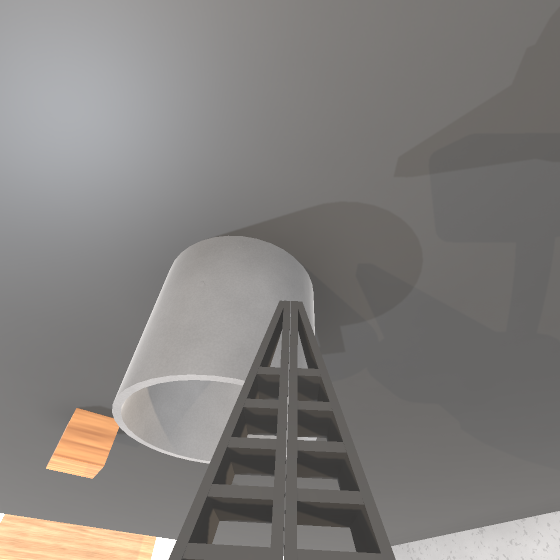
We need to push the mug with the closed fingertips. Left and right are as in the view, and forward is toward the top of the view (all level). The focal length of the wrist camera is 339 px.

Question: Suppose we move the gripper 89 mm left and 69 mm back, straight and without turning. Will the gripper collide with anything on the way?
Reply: Yes.
